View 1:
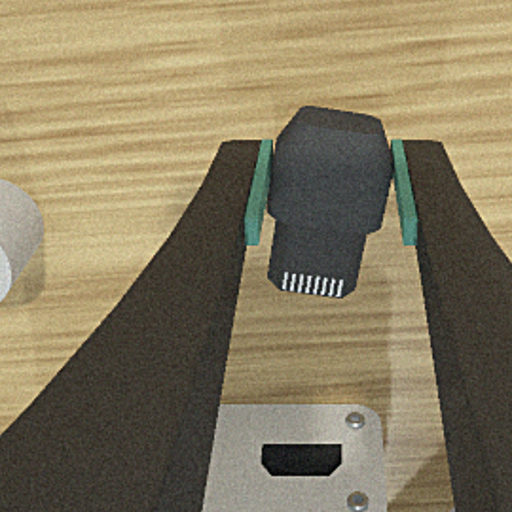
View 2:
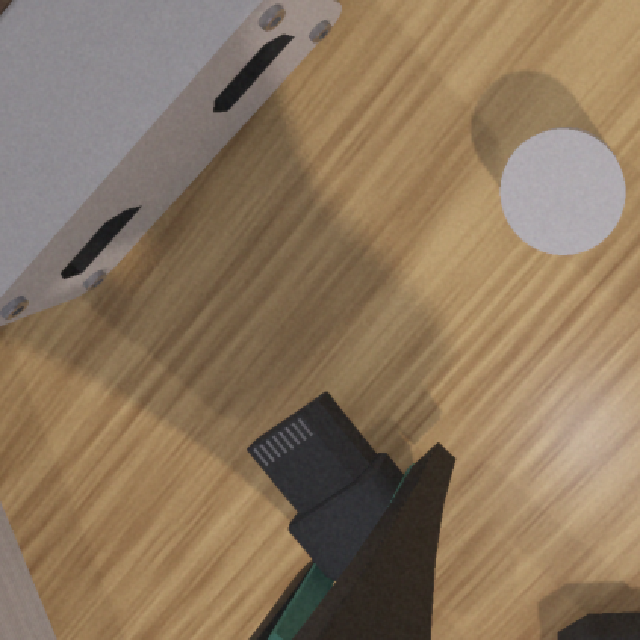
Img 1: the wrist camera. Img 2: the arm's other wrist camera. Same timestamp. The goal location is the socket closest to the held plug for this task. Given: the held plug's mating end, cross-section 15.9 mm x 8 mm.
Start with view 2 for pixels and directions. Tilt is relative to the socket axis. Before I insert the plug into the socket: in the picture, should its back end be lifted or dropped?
Lifted
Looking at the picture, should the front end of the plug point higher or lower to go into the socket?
lower
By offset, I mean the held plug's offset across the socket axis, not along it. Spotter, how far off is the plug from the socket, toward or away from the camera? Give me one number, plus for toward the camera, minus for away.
-3.2 mm
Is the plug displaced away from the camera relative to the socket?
Yes
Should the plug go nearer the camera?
Yes
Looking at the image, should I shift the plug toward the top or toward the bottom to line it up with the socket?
Shift it toward the top of the image.
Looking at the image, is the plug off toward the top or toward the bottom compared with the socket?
It's off toward the bottom of the image.
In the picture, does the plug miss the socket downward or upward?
It misses downward in the picture.
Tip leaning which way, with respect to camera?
Toward the camera.
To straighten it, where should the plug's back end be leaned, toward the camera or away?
It should be leaned toward the camera.
